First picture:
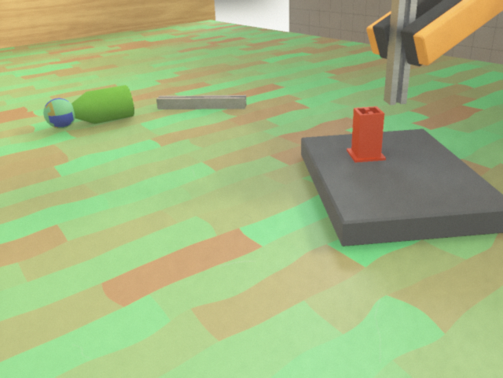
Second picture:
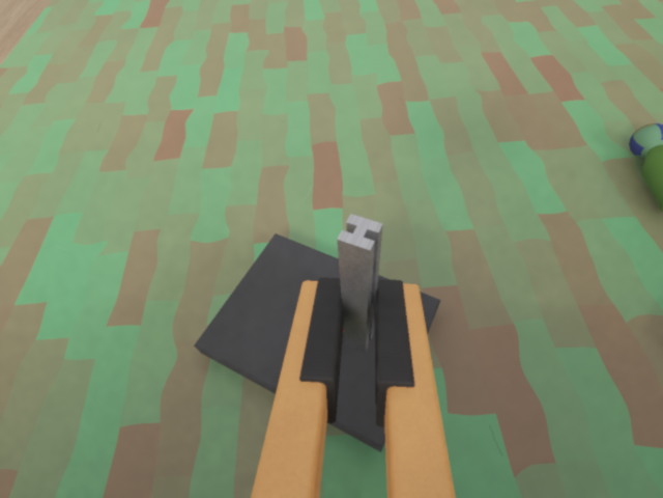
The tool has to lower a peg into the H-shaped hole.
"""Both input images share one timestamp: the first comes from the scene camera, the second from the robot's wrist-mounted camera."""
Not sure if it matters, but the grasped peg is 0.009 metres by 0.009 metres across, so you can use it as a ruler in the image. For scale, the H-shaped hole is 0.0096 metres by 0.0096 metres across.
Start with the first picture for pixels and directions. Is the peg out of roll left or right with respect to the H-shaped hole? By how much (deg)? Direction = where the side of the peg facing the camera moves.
3° right
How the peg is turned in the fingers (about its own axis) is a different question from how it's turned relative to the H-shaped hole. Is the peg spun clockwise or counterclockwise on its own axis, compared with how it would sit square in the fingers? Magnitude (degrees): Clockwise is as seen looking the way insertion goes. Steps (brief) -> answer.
Across its leading end, its midline runs from (386, 102) to (402, 101)
Square in the fingers, that would run from (388, 103) to (401, 100)
So it's rolled about 21° clockwise
Answer: 21° clockwise
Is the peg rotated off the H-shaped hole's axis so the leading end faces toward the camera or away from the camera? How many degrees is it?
0°
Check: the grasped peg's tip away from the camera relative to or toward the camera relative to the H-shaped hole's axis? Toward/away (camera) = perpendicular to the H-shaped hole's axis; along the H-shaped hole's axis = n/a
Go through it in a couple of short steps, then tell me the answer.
The first picture: leading end at (394, 102), H-shaped hole at (368, 110)
The second picture: leading end at (359, 339), H-shaped hole at (355, 296)
Let g be the gap along the axis, d the offset away from the first picture's camera, and s the offset to the right in the first picture
s ≈ 12.9 mm
In the first picture it looks 4.9 mm out along the axis: 0.95 g + 0.3 d - 0.01 s = 4.9
In the second picture it looks -17.6 mm out along the axis: 0.46 g - 0.63 d - 0.62 s = -17.6
Solving: g = 0.4 mm, d = 15.5 mm
Answer: away
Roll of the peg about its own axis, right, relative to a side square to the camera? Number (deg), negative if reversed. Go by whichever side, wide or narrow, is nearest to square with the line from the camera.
24
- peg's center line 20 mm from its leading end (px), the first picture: (398, 64)
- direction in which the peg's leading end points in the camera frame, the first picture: [0.05, 0.89, 0.45]
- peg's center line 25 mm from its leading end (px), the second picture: (359, 313)
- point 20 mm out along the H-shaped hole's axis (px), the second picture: (354, 273)
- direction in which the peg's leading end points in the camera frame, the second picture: [0.06, 0.57, 0.82]
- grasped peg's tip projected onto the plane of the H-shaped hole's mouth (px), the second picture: (359, 339)
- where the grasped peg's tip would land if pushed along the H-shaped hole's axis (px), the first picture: (394, 102)
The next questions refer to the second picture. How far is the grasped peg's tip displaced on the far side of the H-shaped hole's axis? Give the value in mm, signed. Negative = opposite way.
-20.0
